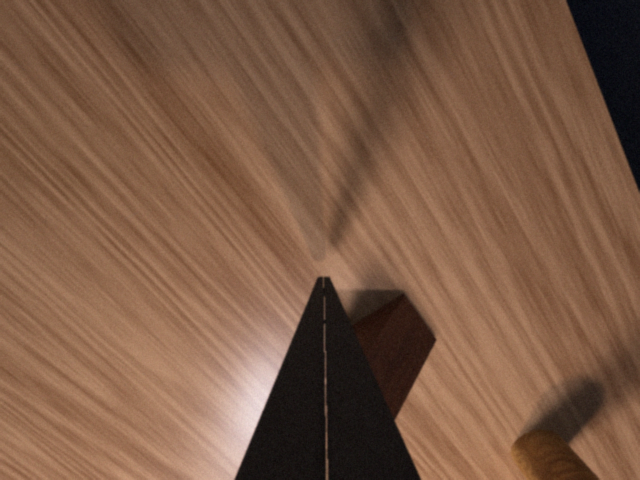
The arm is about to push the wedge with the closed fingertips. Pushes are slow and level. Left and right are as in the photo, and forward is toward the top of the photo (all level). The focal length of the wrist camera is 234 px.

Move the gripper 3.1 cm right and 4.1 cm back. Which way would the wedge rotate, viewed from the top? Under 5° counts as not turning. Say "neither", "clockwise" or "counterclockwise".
neither

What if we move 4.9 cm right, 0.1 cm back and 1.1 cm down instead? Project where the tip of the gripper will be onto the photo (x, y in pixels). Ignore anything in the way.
(398, 275)

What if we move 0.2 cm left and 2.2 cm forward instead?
(321, 247)
